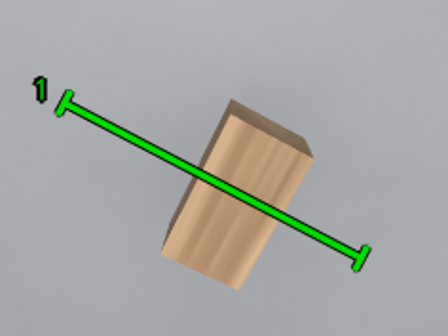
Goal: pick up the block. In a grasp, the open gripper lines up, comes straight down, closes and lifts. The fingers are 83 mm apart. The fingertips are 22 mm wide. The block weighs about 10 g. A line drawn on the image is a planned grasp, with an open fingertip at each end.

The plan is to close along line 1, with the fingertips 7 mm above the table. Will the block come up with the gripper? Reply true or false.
true
